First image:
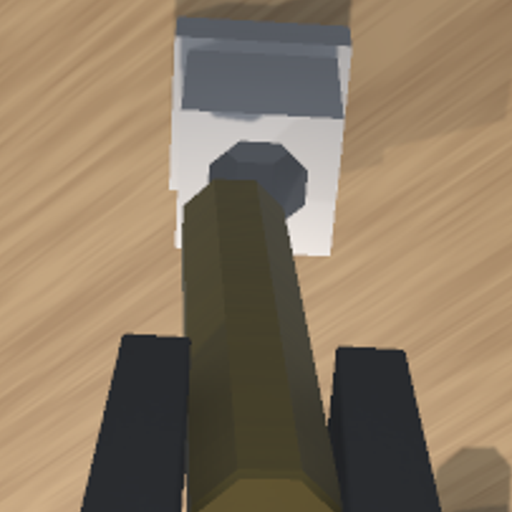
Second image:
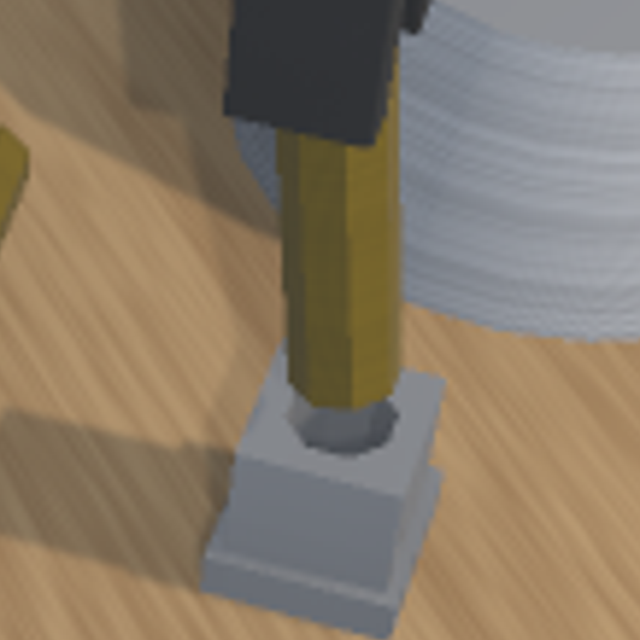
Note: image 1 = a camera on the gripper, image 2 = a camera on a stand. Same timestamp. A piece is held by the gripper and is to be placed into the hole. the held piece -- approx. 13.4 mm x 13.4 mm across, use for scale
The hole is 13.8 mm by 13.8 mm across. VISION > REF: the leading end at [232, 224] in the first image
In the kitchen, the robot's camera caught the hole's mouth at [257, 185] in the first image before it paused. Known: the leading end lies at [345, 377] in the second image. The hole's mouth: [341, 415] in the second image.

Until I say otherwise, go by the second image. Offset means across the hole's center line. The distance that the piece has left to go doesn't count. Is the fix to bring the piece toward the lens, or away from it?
Away from the lens, 3 mm.
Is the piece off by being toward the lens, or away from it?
Toward the lens, 3 mm.
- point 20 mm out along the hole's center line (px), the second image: [359, 307]
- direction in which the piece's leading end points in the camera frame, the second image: [0.13, 0.69, 0.72]
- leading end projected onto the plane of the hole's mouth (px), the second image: [335, 433]
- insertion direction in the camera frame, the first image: [0.03, -0.47, 0.88]
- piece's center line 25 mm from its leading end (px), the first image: [241, 311]
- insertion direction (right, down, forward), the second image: [0.01, 0.61, 0.79]
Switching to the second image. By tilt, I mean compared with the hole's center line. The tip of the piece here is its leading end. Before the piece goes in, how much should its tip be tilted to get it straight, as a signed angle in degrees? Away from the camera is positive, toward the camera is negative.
+4°
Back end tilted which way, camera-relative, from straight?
Away from the camera.
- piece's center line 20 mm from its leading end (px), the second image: [341, 253]
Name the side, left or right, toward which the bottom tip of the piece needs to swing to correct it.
left
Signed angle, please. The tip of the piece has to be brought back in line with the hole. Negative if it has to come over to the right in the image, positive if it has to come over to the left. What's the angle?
8°
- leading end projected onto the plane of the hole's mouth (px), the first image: [233, 184]
